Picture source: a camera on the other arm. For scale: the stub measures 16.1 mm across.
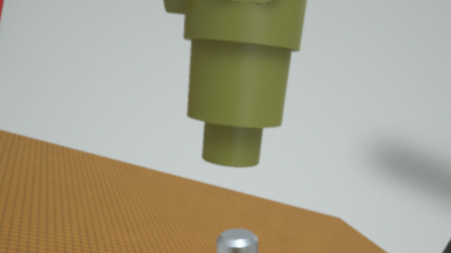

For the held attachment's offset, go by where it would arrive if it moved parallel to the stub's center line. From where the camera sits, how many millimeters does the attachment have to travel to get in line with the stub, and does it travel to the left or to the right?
1.7 mm, to the right
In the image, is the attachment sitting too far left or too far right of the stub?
Left
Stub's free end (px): (236, 234)
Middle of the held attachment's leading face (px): (230, 160)
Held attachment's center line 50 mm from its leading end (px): (245, 4)
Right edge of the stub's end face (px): (252, 233)
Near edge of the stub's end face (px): (237, 239)
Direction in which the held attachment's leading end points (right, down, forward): [-0.10, 0.93, 0.36]
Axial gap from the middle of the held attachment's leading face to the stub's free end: 28.1 mm
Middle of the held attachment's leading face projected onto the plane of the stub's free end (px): (232, 233)
